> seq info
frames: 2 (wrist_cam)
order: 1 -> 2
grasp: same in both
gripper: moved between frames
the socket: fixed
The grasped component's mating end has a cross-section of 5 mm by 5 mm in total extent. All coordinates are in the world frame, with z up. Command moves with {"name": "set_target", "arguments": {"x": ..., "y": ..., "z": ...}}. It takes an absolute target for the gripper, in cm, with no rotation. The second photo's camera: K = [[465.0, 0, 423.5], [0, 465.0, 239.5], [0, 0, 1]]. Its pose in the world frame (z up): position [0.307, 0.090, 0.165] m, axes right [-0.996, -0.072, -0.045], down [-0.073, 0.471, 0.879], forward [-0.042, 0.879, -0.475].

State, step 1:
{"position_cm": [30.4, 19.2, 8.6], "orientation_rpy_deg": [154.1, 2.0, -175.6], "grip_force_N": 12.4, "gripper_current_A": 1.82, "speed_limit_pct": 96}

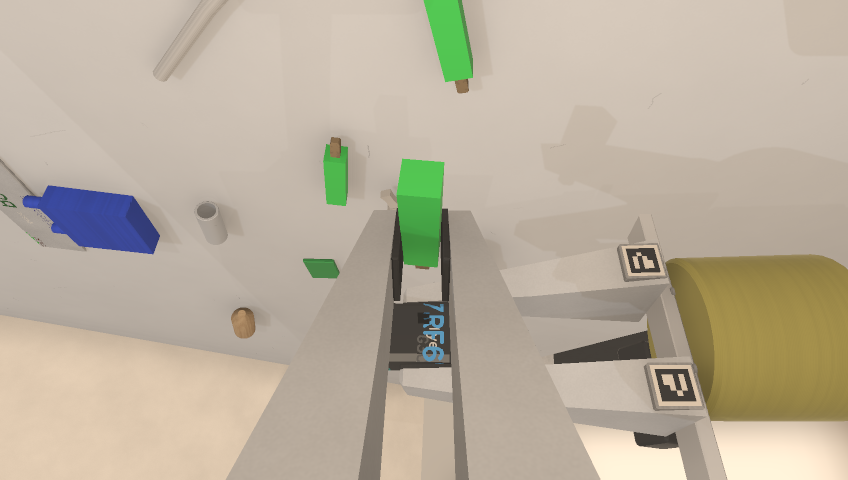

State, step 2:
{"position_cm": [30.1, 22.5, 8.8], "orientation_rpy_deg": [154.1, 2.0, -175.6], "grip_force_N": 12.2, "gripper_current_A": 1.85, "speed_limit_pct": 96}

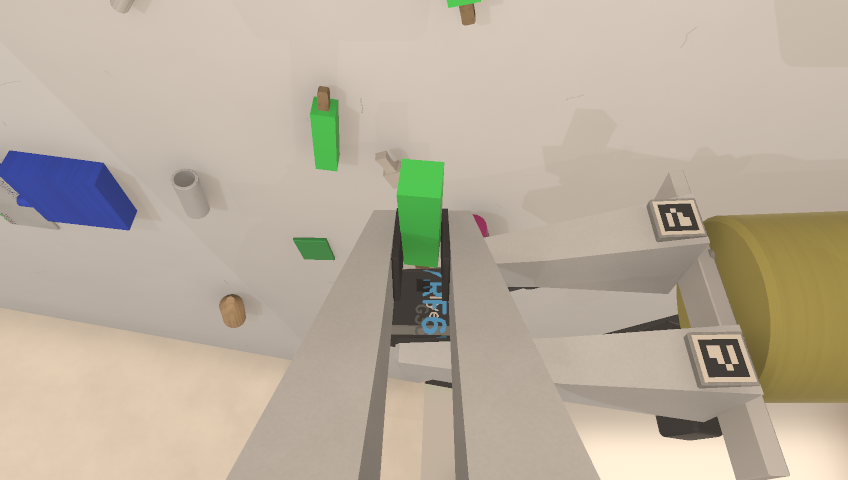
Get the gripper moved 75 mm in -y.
{"name": "set_target", "arguments": {"x": 30.1, "y": 15.0, "z": 8.8}}
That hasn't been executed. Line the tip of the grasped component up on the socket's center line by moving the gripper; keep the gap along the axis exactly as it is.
{"name": "set_target", "arguments": {"x": 30.1, "y": 22.5, "z": 9.1}}
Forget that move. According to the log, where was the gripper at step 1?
[30.4, 19.2, 8.6]
